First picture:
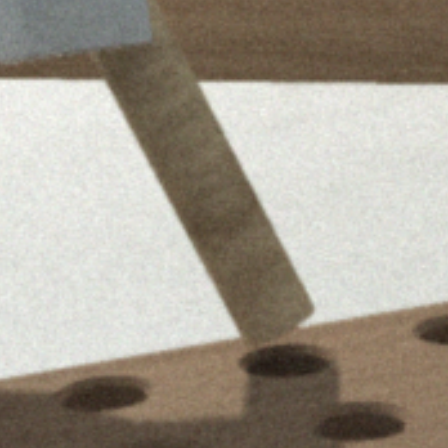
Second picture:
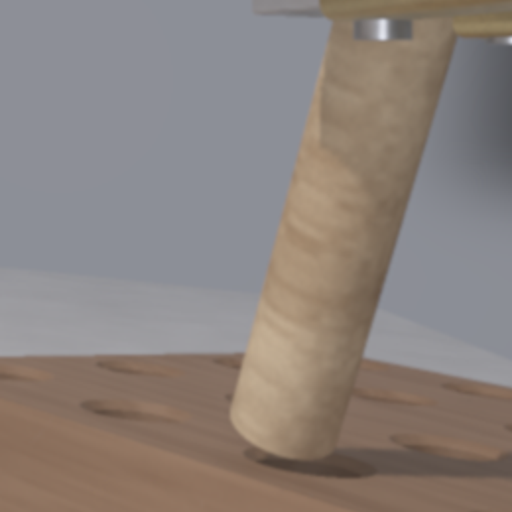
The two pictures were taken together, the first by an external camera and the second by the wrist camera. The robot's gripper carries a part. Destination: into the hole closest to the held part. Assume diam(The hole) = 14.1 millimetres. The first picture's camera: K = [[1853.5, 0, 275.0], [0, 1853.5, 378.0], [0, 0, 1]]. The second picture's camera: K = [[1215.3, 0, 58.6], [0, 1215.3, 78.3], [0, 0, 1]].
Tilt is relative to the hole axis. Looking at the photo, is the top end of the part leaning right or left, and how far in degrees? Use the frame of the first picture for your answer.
Left, 23.3°
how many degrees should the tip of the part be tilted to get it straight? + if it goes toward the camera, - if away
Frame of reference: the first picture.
-3.7°
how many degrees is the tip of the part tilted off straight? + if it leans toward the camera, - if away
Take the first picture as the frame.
+3.7°
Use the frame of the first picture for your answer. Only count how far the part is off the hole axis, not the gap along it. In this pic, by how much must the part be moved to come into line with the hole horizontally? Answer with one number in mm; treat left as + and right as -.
-0.9 mm
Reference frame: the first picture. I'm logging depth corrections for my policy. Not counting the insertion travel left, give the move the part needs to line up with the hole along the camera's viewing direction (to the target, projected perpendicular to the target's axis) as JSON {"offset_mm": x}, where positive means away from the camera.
{"offset_mm": -4.9}
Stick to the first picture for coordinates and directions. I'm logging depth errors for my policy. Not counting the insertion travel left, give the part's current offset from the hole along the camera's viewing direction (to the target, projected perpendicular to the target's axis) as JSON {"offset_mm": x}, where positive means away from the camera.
{"offset_mm": 4.9}
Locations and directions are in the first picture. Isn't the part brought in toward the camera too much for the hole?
No
